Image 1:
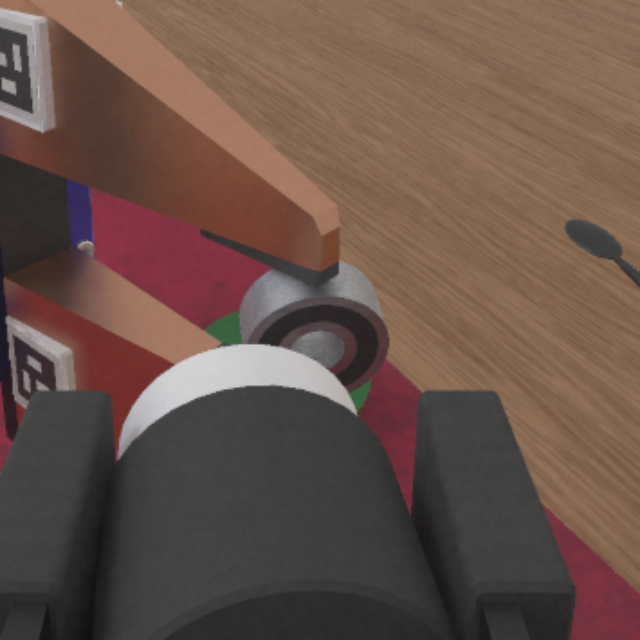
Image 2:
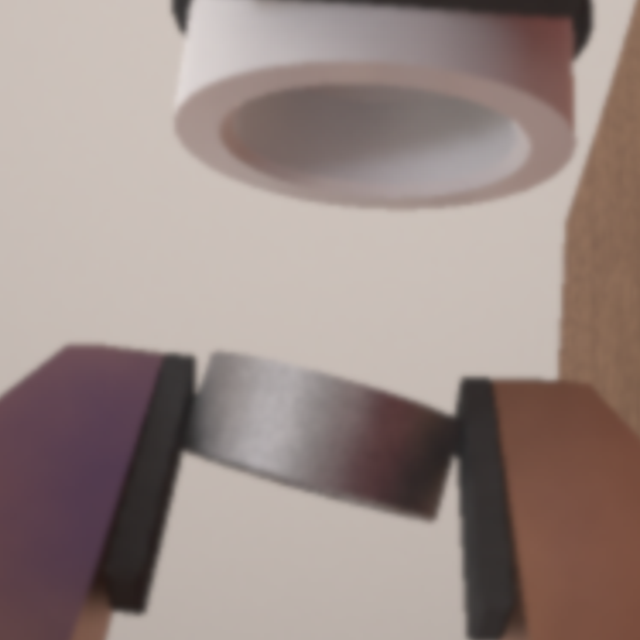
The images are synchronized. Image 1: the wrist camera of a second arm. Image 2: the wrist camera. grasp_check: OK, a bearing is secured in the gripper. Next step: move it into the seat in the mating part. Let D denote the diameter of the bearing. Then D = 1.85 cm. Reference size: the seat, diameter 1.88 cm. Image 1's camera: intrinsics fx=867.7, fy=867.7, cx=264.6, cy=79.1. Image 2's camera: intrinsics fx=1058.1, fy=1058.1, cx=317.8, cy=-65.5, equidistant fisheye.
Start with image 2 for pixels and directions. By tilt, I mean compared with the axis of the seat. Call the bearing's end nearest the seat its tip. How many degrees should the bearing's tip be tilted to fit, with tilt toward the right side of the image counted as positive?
-12°
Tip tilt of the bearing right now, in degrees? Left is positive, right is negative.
-12°
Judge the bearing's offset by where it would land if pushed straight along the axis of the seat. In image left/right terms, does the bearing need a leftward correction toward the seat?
No
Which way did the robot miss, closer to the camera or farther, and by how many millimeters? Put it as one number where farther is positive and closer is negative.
+11.2 mm
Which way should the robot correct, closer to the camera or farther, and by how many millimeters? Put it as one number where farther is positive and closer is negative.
-11.2 mm
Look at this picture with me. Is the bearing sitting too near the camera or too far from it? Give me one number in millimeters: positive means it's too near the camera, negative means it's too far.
-11.2 mm
